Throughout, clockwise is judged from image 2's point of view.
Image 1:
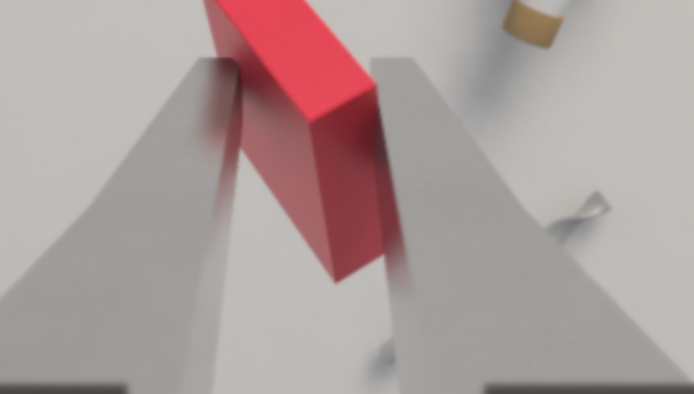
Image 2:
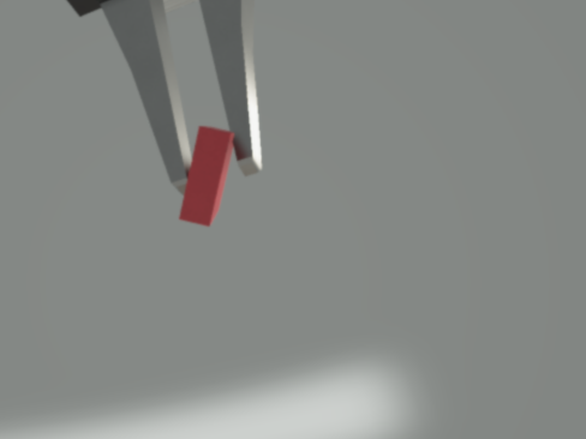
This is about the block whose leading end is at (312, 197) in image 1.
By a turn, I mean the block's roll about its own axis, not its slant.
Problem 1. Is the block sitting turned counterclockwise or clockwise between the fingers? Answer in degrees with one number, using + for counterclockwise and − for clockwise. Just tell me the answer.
-31
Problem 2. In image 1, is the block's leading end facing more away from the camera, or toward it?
Away
